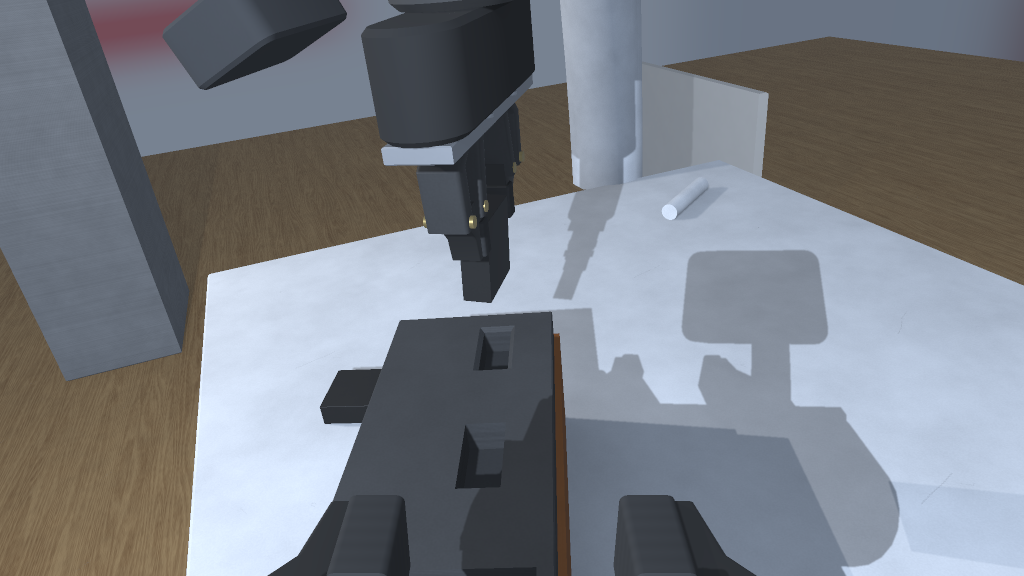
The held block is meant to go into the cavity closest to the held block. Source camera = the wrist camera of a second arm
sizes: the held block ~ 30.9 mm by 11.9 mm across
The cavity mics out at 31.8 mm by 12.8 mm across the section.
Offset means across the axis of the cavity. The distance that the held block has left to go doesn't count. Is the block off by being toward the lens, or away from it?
Toward the lens, 1 mm.
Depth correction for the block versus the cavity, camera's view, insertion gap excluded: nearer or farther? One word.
farther
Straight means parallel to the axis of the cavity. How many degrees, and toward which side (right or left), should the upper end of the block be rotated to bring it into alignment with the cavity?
3° to the left
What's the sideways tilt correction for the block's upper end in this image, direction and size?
Left, 3°
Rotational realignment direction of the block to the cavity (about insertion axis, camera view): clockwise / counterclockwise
counterclockwise
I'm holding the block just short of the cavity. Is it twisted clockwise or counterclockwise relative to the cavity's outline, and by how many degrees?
Clockwise, 12 degrees.
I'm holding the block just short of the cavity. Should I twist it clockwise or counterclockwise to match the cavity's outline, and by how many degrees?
Counterclockwise, 12 degrees.
